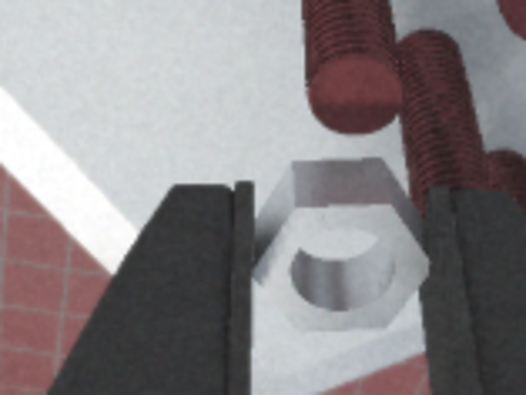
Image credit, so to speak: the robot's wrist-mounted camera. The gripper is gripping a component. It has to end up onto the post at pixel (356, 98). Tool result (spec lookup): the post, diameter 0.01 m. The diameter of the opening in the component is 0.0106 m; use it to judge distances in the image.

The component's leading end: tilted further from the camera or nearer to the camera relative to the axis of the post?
further

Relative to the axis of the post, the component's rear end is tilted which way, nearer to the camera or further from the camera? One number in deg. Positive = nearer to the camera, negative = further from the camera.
5

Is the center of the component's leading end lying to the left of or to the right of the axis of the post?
left

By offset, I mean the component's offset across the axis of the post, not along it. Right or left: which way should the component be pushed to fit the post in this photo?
It should be pushed to the right.

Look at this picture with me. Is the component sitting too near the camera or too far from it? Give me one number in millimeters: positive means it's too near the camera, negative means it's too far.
-14.9 mm

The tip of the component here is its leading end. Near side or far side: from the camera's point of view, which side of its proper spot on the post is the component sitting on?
Far side
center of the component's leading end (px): [337, 220]
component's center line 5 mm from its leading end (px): [340, 249]
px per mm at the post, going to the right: 10.1
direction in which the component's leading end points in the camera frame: [0.06, -0.63, 0.78]

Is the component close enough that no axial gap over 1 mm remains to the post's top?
yes
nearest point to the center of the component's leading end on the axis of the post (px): [357, 104]
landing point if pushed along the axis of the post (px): [336, 214]
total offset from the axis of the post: 15.2 mm
